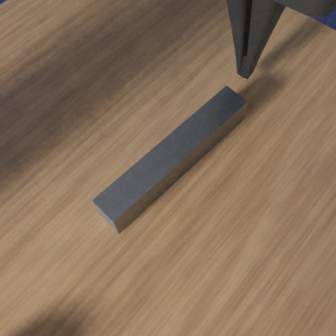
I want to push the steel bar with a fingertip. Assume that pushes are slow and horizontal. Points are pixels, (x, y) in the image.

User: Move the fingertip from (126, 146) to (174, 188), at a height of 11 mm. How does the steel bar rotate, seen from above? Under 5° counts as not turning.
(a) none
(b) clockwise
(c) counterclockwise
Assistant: c
